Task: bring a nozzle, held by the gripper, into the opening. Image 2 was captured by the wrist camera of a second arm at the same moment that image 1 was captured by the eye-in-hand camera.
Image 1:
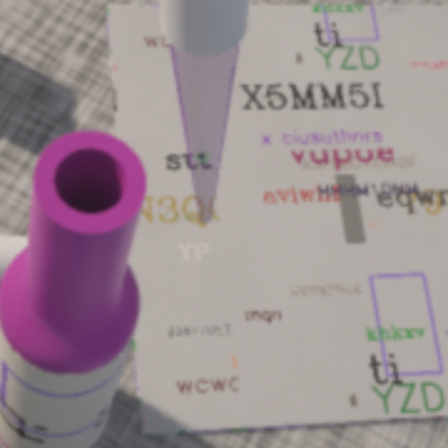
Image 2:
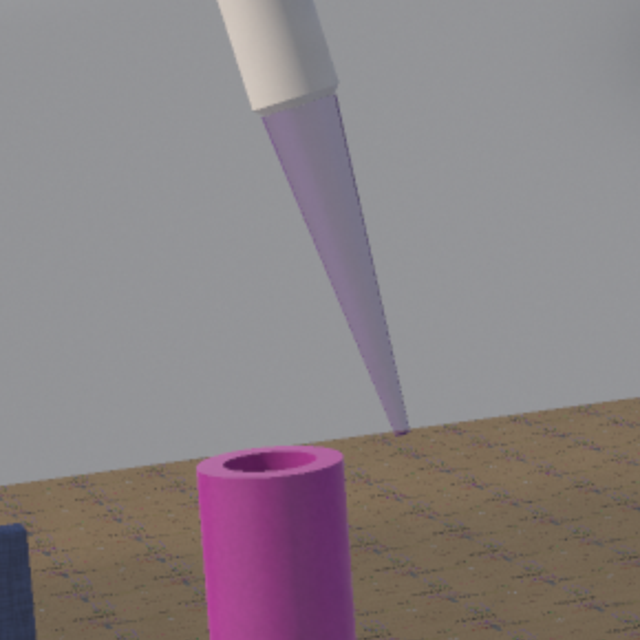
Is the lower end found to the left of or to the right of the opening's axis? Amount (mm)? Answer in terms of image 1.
17.7 mm right
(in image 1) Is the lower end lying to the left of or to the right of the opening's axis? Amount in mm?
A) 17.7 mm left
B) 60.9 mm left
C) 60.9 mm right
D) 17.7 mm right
D
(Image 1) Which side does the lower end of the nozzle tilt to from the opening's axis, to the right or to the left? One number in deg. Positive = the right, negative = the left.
11
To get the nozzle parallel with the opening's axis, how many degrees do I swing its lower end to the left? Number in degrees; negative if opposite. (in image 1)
11
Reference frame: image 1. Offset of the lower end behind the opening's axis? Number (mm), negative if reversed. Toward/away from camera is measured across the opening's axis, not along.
-1.3
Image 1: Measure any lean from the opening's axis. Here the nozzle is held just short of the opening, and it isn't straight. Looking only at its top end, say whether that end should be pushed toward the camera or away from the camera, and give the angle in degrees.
Toward the camera, 8°
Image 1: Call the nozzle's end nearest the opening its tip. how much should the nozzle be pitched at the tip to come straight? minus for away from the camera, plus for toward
-8°
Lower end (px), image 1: (205, 218)
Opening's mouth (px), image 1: (90, 180)
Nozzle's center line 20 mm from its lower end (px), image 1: (204, 133)
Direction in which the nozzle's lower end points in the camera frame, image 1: [0.01, 0.63, 0.78]
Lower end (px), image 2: (402, 433)
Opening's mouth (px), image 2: (269, 461)
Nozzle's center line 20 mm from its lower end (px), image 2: (351, 273)
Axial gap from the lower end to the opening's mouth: 0.4 mm
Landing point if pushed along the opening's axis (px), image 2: (402, 436)
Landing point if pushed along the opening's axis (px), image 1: (204, 219)
